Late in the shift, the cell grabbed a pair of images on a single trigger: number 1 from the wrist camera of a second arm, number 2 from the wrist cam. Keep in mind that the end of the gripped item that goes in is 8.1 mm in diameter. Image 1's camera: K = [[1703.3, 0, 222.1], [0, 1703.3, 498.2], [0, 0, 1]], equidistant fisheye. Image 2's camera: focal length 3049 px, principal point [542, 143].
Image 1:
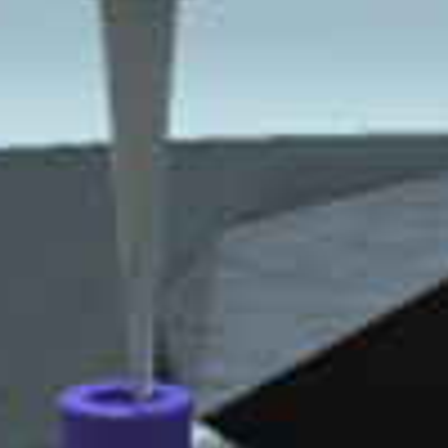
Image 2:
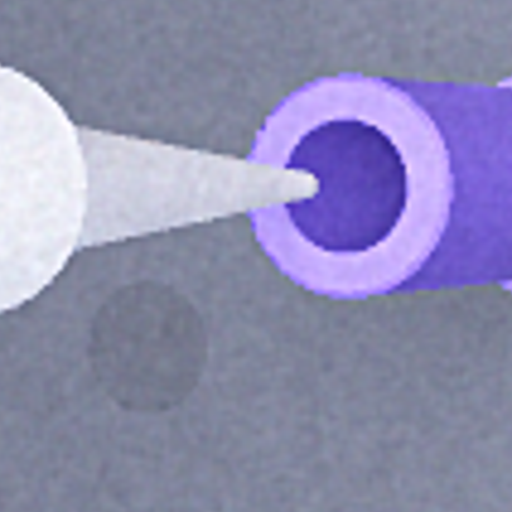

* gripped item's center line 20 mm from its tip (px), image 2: [168, 186]
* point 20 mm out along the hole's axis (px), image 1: [122, 206]
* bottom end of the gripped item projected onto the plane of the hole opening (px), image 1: [143, 399]
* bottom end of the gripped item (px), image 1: [143, 398]
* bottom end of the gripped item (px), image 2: [305, 185]

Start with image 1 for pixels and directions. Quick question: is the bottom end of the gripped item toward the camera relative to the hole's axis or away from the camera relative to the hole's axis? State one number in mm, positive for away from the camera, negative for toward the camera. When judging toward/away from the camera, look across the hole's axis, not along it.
-1.9

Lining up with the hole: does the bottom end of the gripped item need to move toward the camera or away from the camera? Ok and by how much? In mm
away, 1.9 mm
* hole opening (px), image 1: [125, 396]
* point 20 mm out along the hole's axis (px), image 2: [211, 187]
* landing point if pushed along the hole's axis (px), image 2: [306, 185]
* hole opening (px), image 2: [344, 186]
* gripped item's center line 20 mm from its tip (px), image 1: [140, 207]
